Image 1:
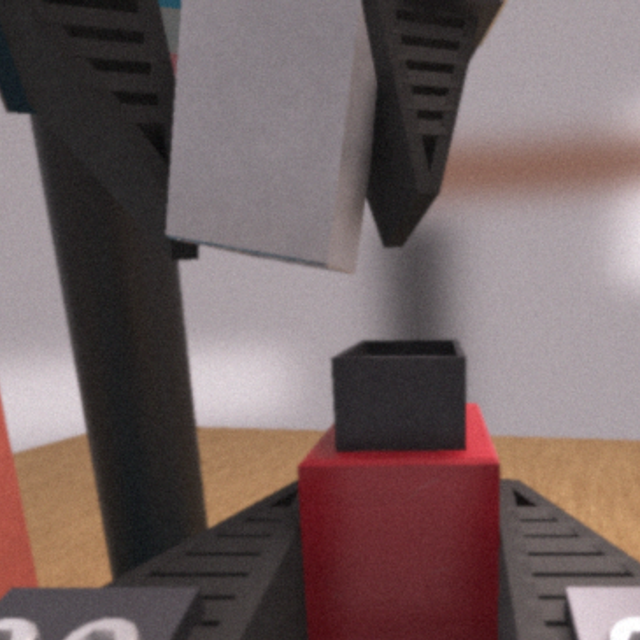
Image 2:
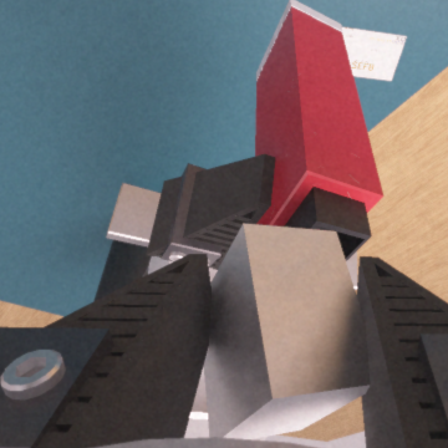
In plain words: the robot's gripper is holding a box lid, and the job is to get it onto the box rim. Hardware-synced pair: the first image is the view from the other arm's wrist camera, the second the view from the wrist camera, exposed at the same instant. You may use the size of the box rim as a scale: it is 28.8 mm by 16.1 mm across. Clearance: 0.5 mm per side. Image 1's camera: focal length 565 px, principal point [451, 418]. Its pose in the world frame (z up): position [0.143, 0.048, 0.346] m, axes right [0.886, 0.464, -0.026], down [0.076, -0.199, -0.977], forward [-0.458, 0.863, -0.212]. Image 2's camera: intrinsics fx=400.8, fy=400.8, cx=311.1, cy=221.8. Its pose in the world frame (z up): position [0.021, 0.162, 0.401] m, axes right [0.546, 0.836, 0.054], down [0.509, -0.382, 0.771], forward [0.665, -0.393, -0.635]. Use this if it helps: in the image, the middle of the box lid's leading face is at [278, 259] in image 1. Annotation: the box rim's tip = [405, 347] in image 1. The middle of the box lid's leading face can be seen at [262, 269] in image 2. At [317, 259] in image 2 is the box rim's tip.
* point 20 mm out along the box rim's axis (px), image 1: [402, 200]
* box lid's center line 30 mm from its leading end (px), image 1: [302, 44]
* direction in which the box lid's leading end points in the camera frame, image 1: [-0.17, 0.96, 0.20]
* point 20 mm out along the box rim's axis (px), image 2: [324, 328]
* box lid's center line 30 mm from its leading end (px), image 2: [289, 416]
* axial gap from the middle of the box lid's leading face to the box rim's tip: 13 mm
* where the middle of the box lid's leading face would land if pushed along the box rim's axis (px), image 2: [262, 224]
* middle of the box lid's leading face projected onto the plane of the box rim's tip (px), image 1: [284, 343]

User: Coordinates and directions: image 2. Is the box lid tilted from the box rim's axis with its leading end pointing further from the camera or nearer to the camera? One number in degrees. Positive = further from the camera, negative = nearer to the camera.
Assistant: -4.6

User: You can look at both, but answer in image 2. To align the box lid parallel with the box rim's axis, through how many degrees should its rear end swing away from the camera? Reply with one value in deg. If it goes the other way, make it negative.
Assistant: -4.6

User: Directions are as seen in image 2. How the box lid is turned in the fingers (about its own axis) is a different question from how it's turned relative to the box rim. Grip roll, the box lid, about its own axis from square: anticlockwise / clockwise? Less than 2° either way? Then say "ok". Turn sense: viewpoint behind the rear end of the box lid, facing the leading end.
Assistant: clockwise

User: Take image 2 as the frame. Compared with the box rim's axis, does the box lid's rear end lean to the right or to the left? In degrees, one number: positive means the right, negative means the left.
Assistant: 9.1

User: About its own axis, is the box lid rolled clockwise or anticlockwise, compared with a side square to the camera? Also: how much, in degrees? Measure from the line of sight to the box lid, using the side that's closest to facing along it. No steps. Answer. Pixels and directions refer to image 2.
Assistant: clockwise, 25.9°

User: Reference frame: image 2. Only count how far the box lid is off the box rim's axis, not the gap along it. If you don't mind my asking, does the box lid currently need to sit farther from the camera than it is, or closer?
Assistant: farther

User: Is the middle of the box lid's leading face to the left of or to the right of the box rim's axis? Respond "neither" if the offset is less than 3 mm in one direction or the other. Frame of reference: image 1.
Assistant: left

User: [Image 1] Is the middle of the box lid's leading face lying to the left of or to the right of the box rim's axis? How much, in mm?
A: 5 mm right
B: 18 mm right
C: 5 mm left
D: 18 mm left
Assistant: D
